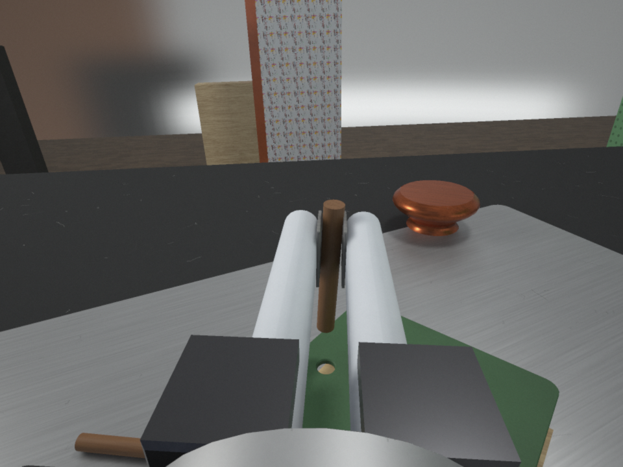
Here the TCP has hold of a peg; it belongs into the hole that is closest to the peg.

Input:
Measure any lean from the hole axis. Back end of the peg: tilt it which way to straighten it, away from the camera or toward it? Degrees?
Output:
Away from the camera, 4°
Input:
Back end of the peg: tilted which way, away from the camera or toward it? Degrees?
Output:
Toward the camera, 4°
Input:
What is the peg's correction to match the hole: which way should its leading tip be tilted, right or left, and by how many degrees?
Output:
Right, 4 degrees
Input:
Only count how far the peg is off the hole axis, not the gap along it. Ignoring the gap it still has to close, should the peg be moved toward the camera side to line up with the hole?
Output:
Yes
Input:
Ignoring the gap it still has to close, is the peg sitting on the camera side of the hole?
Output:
No
